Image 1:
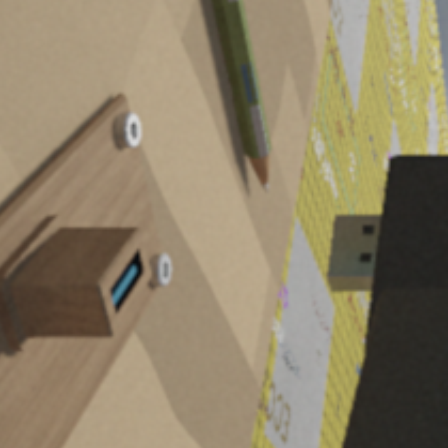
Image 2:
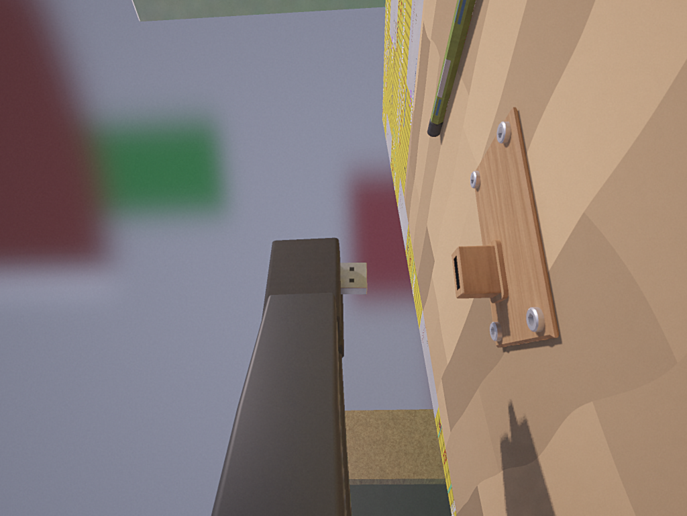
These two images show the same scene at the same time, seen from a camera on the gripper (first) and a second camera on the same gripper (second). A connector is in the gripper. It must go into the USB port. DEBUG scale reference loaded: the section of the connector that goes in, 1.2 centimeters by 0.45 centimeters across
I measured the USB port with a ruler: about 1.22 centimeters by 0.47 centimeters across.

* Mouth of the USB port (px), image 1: x=127, y=280
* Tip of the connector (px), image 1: x=332, y=253
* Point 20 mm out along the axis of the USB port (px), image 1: x=255, y=279
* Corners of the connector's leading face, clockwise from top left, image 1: x=333, y=213, x=337, y=231, x=330, y=293, x=325, y=276
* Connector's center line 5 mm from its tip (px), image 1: x=364, y=252
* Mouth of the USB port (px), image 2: x=456, y=272
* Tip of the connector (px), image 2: x=366, y=278
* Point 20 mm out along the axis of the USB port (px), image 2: x=401, y=274
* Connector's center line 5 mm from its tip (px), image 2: x=353, y=278
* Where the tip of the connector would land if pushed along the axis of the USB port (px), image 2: x=453, y=275
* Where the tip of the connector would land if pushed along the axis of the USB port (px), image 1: x=121, y=254

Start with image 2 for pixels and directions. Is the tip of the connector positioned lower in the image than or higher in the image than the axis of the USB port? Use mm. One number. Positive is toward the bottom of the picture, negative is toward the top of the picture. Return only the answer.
1

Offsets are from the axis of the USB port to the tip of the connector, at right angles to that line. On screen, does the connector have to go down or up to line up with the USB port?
Up

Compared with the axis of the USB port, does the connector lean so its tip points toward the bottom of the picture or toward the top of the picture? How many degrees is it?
Down, 2°

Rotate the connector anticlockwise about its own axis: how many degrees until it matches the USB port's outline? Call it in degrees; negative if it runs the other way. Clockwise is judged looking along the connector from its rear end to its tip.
-22

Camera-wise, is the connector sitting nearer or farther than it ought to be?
farther
